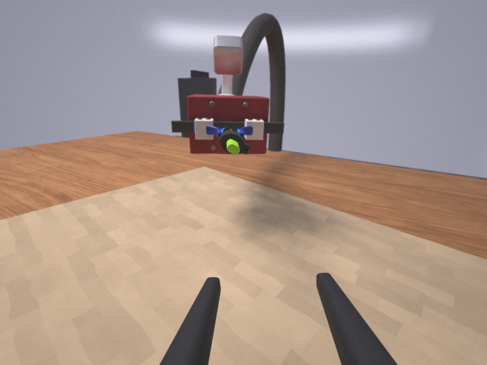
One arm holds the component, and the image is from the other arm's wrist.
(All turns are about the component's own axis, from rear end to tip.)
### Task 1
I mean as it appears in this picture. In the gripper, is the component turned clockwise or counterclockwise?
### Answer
Clockwise
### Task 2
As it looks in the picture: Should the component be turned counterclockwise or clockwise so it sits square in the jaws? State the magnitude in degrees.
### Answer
Counterclockwise, 27 degrees
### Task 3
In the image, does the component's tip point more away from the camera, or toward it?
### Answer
Toward
